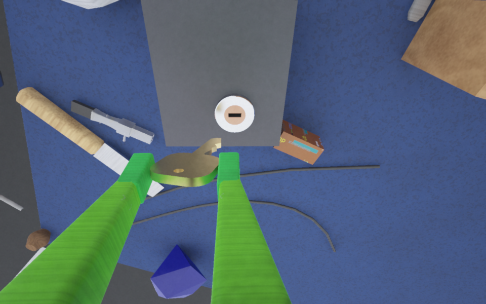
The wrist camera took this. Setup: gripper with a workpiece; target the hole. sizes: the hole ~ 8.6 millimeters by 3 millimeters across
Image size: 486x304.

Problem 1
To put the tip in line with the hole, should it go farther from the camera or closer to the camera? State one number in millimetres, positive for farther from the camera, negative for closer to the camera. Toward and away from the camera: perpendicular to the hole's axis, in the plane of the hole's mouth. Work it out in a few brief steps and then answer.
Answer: Tip at [219, 140], hole at [234, 115]
Gap along the axis ≈ 21.0 mm
Pushed straight in, it lands at [220, 124]
Its miss has a component of 9.4 px farther from the camera
Scale that way ≈ 1.35 px/mm
Offset = 9.4 / 1.35 = 7.0 mm
=> -7.0
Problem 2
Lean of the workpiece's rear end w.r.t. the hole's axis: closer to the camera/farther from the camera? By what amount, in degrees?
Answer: 14° closer
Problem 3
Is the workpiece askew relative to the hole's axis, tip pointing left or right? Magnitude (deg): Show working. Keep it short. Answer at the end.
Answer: Tip at [219, 140]
50 mm back along its center line: [182, 172]
If it were straight, that would be at [215, 199]
The difference has a component of 32.5 px left
At about 2.38 px/mm, that's 32.5 / 2.38 = 13.7 mm
Its rear end leans asin(13.7 / 50) = 16° that way, so its tip points right
=> 16° right
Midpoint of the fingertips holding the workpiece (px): [187, 162]
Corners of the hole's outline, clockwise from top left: [228, 113], [241, 113], [241, 117], [228, 117]
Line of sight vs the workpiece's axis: 24°
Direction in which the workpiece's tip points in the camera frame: [0.22, -0.31, 0.93]
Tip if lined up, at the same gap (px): [235, 130]
